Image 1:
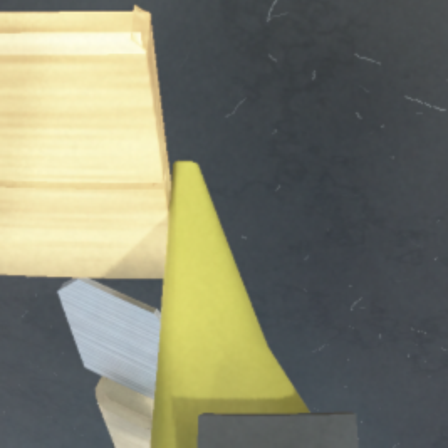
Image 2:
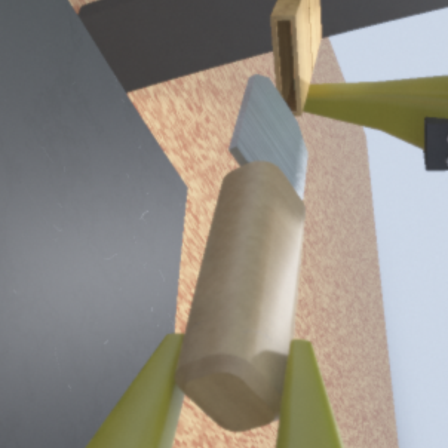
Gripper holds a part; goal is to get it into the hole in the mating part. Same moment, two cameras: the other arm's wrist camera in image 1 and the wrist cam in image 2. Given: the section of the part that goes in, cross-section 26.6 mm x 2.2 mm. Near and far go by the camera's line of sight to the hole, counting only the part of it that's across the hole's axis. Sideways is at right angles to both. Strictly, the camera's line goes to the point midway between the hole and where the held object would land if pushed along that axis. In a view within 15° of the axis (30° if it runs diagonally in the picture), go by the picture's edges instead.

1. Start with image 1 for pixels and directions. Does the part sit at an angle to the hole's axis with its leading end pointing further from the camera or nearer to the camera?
Further
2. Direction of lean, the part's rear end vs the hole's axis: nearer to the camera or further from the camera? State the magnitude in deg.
3° nearer
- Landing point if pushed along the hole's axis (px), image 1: (107, 261)
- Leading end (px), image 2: (282, 101)
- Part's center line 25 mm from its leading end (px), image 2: (272, 152)
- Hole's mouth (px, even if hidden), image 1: (83, 259)
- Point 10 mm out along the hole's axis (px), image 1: (92, 287)
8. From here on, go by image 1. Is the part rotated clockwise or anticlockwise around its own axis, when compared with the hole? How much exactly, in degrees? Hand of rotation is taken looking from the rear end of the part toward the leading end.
26° anticlockwise
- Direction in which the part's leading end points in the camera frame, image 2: [-0.04, -0.57, 0.82]
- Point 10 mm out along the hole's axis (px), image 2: (281, 84)
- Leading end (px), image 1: (116, 294)
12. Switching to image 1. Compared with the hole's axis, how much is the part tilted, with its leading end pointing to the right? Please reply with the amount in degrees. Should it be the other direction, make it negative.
1
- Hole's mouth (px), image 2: (286, 67)
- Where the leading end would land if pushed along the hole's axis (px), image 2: (288, 80)
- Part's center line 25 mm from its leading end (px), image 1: (132, 356)
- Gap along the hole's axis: 11.8 mm
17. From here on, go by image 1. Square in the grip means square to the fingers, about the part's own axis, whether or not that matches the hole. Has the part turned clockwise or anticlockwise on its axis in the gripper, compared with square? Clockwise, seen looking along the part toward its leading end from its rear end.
Anticlockwise
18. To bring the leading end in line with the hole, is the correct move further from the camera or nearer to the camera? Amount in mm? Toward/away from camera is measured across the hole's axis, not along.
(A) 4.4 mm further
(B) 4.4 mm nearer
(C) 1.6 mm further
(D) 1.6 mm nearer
C
